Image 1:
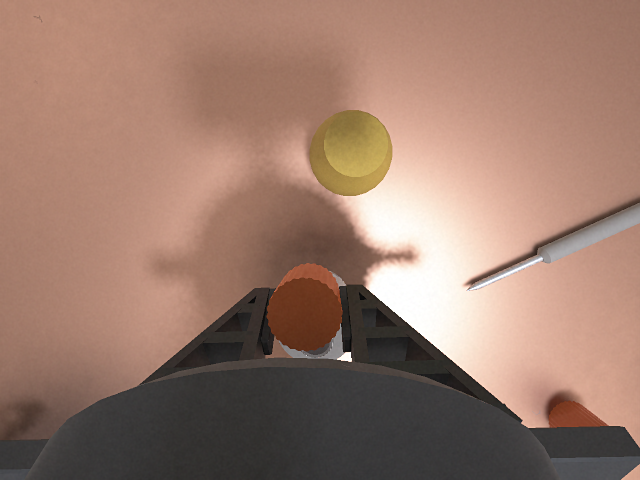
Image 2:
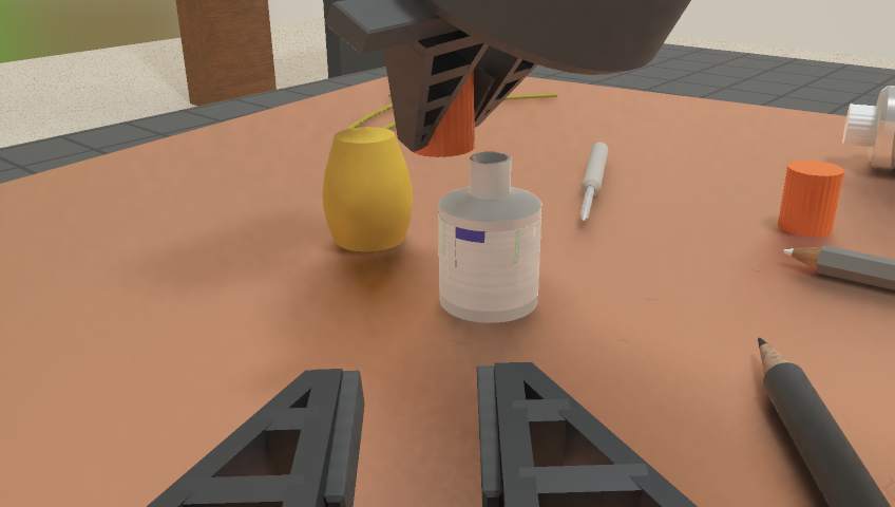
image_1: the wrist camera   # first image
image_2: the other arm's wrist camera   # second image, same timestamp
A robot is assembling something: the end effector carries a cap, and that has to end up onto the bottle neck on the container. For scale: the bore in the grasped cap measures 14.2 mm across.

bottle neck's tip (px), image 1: (315, 340)
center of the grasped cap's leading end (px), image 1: (309, 292)
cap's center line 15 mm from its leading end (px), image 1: (306, 305)
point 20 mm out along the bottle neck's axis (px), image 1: (313, 369)
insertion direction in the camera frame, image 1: [0.01, -0.10, 0.99]
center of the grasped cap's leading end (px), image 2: (442, 147)
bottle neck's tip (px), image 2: (490, 157)
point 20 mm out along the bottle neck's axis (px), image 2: (491, 90)
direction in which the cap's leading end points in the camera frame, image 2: [0.04, 0.91, 0.40]
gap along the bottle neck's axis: 0 mm
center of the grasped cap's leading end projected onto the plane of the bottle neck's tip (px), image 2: (442, 149)
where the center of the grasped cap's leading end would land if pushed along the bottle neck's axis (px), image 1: (309, 292)

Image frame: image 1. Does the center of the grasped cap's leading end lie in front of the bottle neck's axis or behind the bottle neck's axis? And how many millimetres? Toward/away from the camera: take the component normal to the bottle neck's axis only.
16 mm in front

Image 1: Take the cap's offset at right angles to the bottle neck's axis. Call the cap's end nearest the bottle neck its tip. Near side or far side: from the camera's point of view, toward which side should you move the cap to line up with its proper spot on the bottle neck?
Far side

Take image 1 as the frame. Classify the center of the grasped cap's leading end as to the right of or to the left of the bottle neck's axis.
left

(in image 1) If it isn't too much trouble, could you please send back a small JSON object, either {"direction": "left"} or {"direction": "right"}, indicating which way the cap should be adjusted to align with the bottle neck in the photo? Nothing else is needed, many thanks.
{"direction": "right"}
